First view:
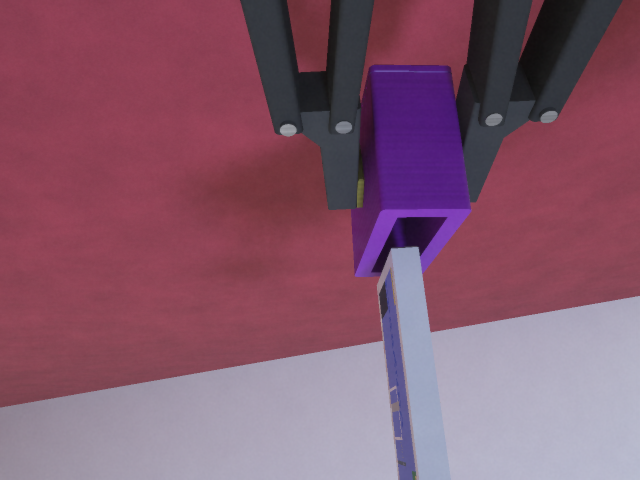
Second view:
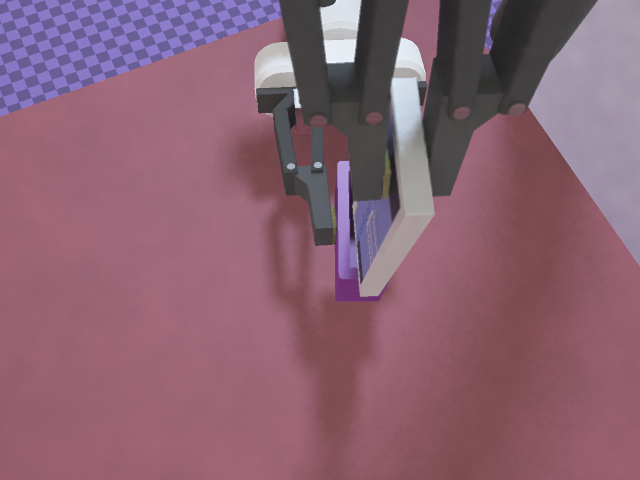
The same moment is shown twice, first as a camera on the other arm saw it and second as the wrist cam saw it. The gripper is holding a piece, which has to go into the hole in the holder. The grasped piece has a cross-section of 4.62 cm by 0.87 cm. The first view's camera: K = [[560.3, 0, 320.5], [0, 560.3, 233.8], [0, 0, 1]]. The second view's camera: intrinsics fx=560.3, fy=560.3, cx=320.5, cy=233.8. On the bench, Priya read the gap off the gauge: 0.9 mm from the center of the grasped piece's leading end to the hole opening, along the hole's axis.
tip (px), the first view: (395, 266)
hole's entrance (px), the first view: (404, 248)
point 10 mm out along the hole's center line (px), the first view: (407, 277)
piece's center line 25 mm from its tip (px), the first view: (403, 337)
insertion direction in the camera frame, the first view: [-0.03, -0.93, 0.36]
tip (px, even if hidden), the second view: (364, 249)
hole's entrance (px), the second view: (363, 217)
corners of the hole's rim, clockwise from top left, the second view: (348, 170), (376, 170), (379, 267), (350, 267)
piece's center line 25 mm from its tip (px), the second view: (372, 233)
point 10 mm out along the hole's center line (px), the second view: (365, 210)
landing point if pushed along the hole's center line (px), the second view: (364, 250)
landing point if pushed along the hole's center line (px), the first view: (394, 264)
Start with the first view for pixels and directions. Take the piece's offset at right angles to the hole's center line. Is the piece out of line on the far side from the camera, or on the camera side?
On the far side from the camera, 16.8 mm.
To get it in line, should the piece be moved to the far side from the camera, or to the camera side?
To the camera side, 16.8 mm.
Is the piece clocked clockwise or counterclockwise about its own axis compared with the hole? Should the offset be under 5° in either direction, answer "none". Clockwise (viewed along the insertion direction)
none
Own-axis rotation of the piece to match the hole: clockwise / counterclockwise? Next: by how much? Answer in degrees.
3° clockwise
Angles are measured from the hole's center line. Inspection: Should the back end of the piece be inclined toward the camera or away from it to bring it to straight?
The back end should be inclined 2° toward the camera.
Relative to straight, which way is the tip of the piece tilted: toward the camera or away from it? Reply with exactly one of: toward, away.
toward
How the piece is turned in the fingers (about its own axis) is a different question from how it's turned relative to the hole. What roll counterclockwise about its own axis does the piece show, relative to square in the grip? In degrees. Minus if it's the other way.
0
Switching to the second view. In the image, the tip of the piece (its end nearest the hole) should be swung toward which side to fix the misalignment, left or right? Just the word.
right
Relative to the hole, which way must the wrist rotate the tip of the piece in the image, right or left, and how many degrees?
Right, 3 degrees
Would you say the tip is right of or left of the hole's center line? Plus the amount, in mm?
4.4 mm right
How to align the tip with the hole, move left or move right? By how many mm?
4.4 mm left
